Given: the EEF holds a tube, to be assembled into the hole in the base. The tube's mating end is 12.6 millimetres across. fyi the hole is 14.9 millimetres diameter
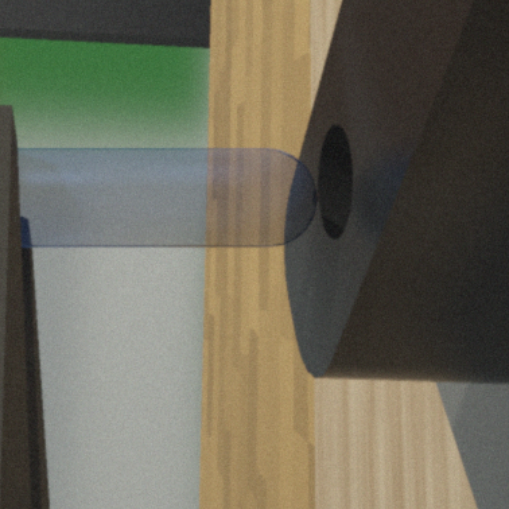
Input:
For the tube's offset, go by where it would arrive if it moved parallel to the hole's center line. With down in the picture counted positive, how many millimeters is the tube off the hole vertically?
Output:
2 mm
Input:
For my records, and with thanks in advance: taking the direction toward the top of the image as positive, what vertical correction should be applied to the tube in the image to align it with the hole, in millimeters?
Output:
+2 mm
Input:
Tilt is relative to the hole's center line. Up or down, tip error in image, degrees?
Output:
Up 2°
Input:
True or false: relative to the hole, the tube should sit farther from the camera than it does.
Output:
True
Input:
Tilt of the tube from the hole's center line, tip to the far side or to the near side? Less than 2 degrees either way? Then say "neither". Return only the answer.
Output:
near side
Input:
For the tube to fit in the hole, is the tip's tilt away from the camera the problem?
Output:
No
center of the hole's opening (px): x=334, y=181
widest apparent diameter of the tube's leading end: 20 px
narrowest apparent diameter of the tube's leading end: 4 px
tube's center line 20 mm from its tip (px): x=157, y=197
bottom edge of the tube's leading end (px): x=315, y=207
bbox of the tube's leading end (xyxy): [313, 187, 317, 207]
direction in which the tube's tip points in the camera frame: [1.00, 0.00, 0.00]
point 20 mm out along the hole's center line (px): x=180, y=174
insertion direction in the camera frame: [1.00, 0.05, 0.05]
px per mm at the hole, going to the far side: 2.3
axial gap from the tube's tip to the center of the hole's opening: 3 mm
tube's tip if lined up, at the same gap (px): x=312, y=180
